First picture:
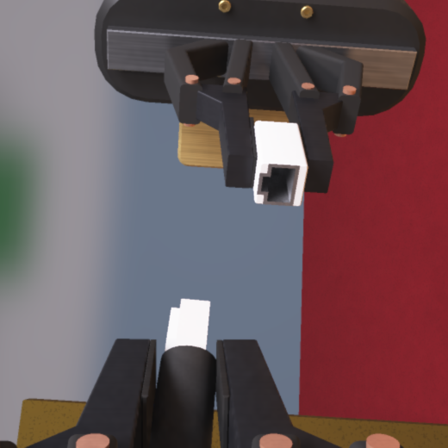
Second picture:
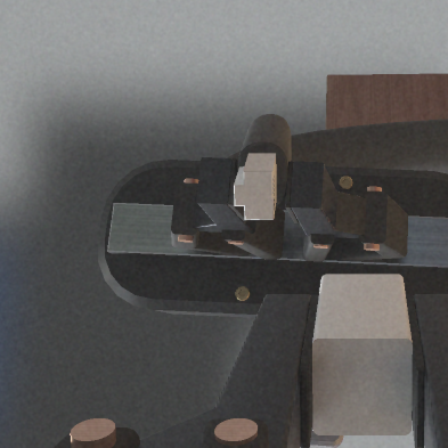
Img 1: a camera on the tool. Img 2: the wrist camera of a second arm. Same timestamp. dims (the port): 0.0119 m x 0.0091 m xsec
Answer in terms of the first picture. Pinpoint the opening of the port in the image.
(281, 185)
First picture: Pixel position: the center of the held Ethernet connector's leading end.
(194, 316)
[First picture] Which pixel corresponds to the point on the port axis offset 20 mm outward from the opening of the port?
(287, 226)
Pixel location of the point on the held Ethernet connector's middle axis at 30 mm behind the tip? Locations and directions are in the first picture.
(181, 431)
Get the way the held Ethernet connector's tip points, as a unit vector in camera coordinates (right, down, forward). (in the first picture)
[0.06, -0.60, 0.79]
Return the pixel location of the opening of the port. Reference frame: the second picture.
(362, 313)
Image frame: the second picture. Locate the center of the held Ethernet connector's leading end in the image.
(258, 195)
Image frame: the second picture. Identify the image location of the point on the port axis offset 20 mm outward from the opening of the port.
(362, 273)
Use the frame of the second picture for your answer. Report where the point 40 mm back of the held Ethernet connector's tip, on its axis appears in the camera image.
(268, 149)
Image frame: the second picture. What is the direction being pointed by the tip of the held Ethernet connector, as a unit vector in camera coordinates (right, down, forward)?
[0.05, 0.22, -0.97]
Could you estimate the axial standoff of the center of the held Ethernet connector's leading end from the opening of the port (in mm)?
46.5 mm
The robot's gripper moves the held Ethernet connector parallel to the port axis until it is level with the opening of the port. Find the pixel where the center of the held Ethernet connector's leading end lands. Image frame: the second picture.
(224, 265)
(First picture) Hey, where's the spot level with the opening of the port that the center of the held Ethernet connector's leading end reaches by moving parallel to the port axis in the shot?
(199, 204)
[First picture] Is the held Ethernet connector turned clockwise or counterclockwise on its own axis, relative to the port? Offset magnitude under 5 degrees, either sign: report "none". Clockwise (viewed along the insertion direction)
none
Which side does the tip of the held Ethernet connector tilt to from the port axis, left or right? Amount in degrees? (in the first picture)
right, 4 degrees
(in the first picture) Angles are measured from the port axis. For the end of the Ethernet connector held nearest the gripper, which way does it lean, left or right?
left
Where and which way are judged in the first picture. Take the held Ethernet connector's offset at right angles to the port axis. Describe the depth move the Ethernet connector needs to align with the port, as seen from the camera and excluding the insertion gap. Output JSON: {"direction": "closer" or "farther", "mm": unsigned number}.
{"direction": "closer", "mm": 5.2}
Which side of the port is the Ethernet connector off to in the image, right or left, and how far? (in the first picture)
Left, 24.4 mm
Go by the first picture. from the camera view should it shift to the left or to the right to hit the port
to the right
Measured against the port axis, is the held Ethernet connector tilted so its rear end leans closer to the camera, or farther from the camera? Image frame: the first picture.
farther
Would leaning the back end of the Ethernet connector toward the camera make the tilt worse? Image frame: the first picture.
No
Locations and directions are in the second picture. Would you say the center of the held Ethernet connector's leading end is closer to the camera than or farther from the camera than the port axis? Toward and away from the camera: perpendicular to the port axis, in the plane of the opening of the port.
closer
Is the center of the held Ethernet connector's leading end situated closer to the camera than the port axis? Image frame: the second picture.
yes
